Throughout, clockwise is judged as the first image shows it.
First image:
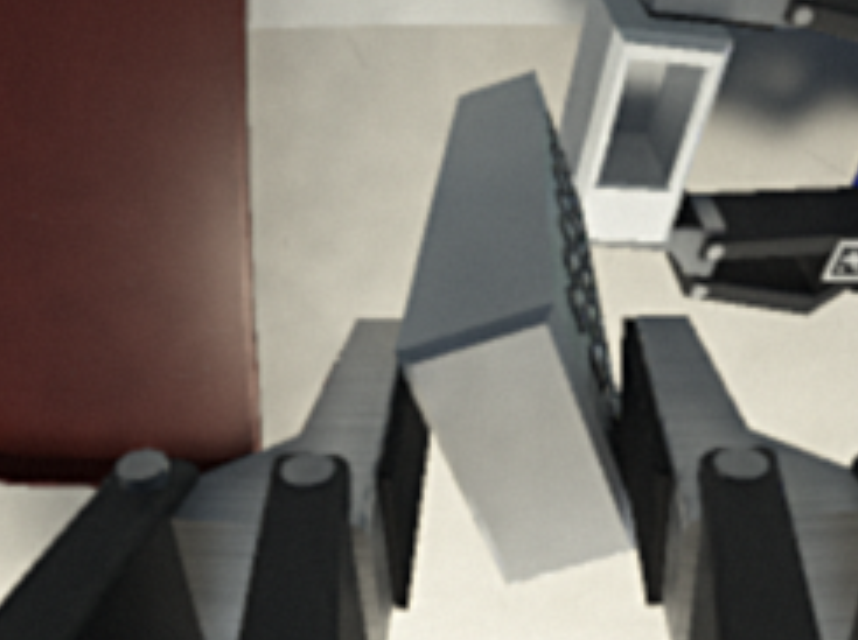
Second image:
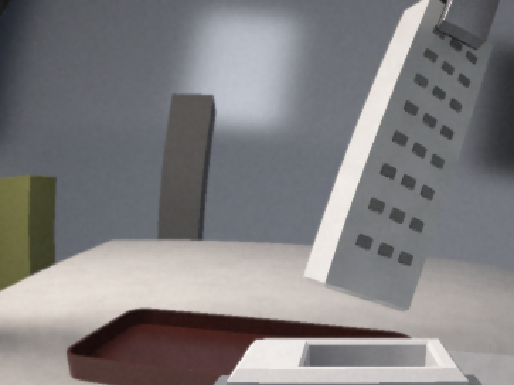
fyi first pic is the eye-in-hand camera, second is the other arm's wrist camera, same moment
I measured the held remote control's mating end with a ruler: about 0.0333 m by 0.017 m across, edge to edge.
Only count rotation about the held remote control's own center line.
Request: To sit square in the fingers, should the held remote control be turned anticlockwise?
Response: No
